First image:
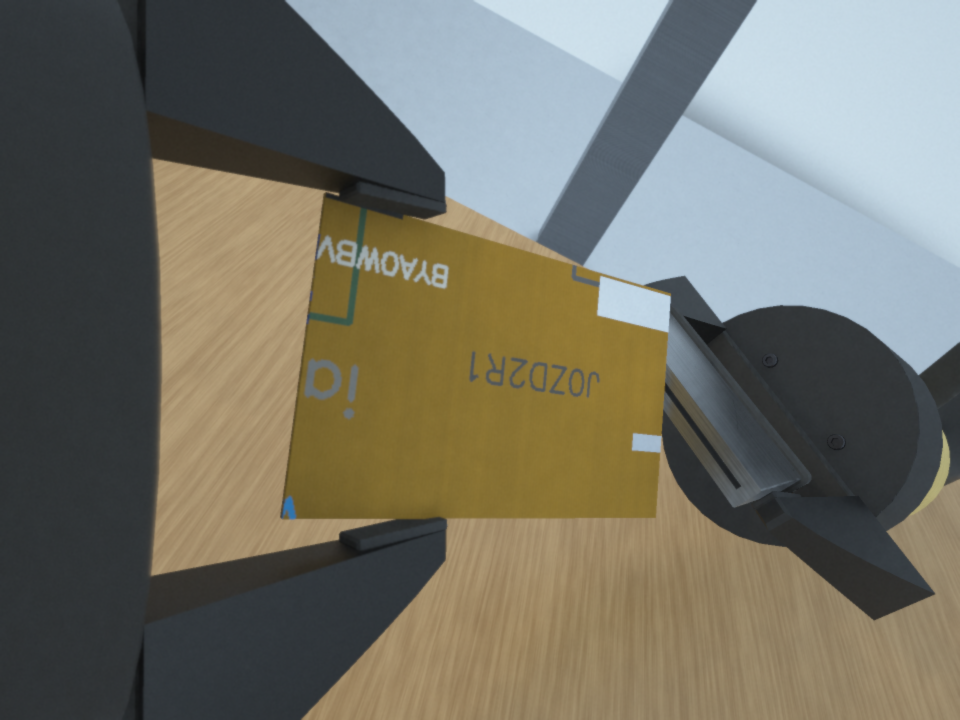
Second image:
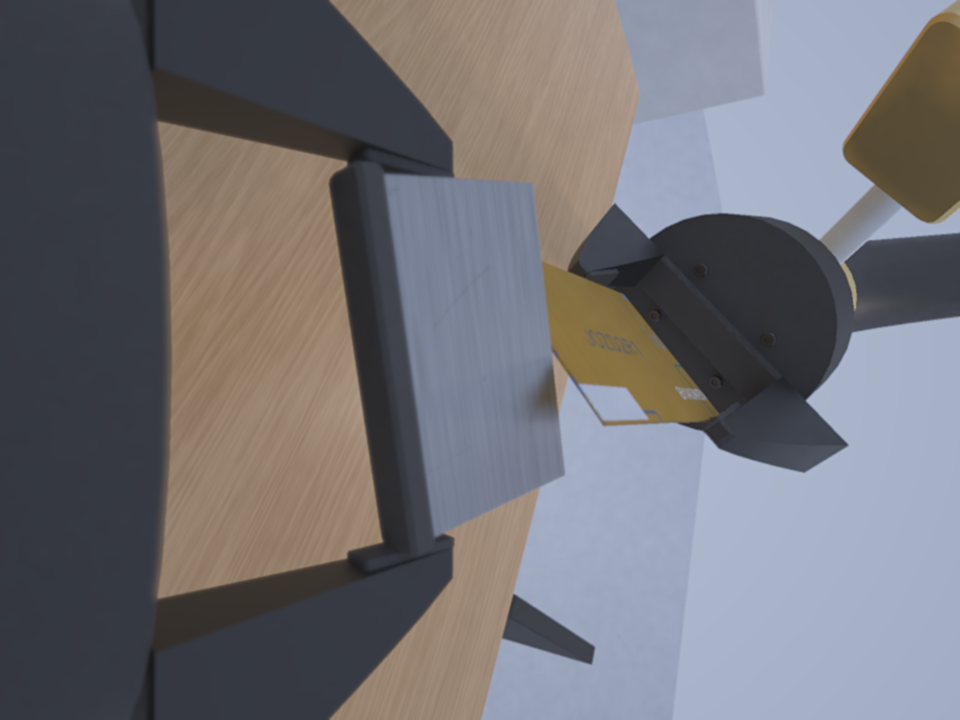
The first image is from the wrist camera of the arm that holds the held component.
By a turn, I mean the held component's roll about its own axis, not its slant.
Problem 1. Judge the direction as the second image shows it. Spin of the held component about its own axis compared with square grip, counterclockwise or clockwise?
Clockwise
